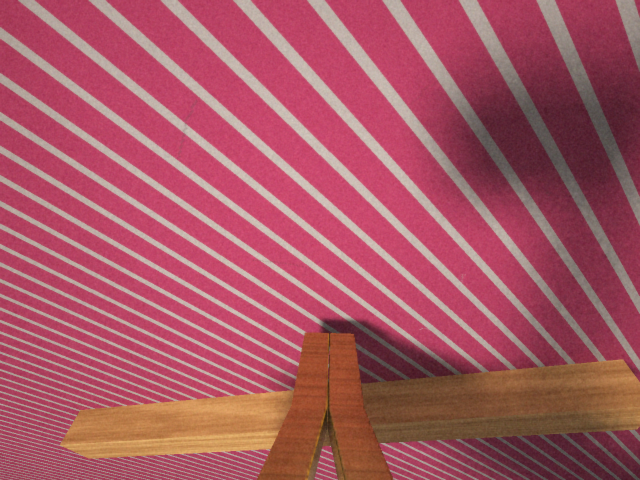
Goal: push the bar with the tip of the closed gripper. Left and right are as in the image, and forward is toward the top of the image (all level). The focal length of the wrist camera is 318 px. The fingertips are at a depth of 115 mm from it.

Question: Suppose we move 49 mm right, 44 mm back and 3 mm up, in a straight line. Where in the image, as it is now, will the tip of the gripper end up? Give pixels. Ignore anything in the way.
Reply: (439, 414)

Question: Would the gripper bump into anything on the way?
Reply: Yes.

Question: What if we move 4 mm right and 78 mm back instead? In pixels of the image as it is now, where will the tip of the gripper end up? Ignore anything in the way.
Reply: (333, 430)
